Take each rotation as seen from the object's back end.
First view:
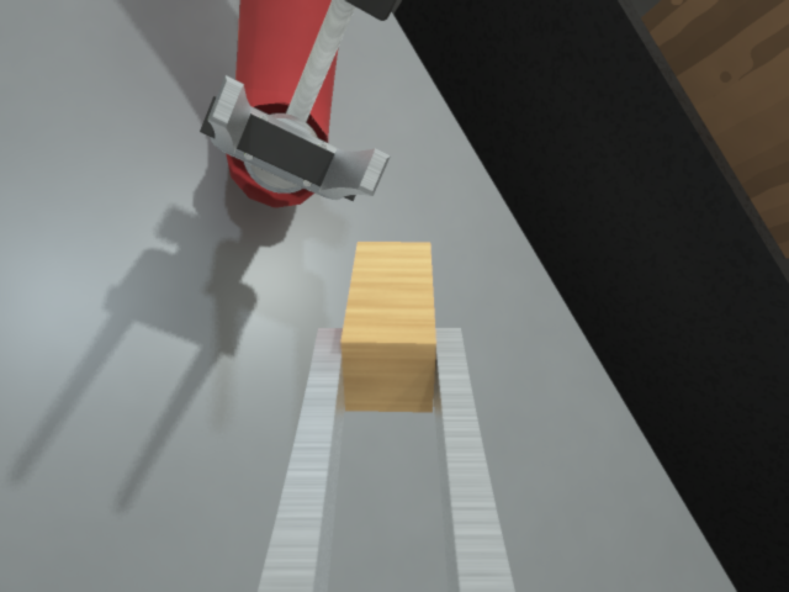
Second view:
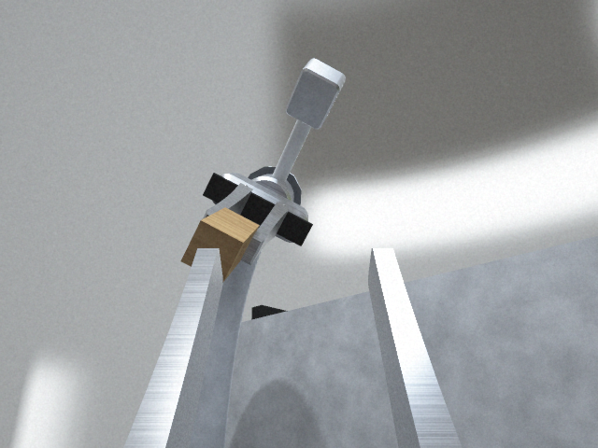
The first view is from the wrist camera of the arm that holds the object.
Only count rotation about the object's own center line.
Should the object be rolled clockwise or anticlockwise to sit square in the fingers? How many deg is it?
0.0 degrees
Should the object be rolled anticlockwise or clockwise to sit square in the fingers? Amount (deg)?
0.0 degrees
